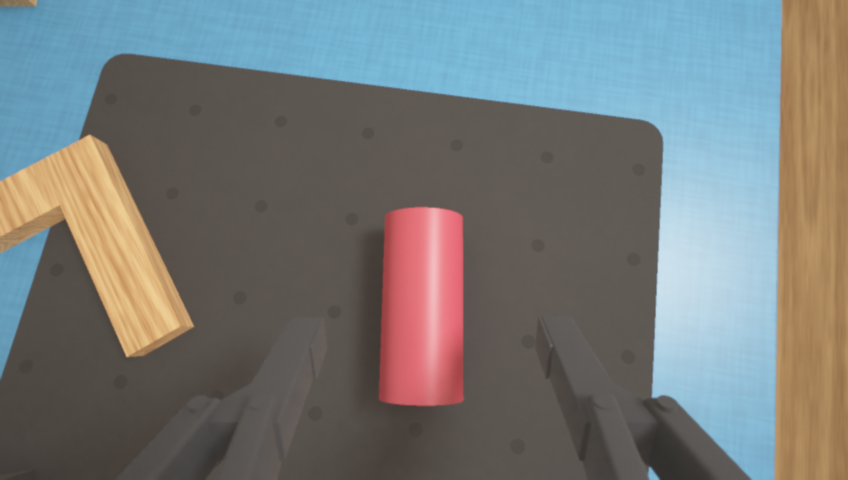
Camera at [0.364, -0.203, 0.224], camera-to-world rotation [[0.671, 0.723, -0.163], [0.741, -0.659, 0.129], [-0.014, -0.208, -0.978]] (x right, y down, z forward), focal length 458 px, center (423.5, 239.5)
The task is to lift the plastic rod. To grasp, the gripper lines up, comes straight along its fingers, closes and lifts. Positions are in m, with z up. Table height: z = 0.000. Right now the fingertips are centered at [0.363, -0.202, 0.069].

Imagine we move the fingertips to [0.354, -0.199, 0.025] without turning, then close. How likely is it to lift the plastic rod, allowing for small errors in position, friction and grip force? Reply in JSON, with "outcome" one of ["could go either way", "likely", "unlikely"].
{"outcome": "likely"}

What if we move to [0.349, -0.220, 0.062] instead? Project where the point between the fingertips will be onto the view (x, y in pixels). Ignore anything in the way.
[364, 337]

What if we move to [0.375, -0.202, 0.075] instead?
[455, 360]

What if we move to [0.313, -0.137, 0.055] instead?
[467, 125]

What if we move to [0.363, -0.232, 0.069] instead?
[362, 396]

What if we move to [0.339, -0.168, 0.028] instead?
[449, 238]

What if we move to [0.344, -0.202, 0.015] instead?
[402, 302]

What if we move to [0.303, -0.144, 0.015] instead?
[435, 158]

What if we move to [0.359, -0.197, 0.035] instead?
[432, 315]
